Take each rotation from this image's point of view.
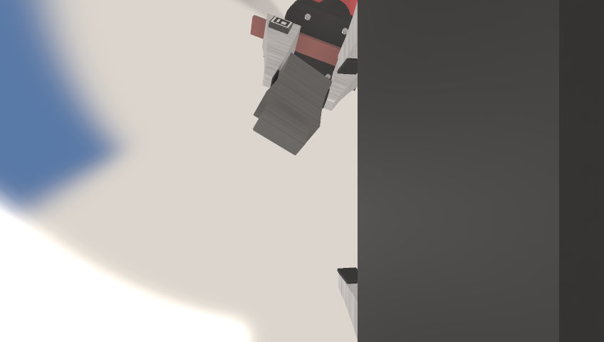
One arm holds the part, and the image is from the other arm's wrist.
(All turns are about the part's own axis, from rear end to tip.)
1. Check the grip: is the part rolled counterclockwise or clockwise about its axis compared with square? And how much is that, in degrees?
Clockwise, 15 degrees
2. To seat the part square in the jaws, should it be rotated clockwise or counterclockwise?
Counterclockwise
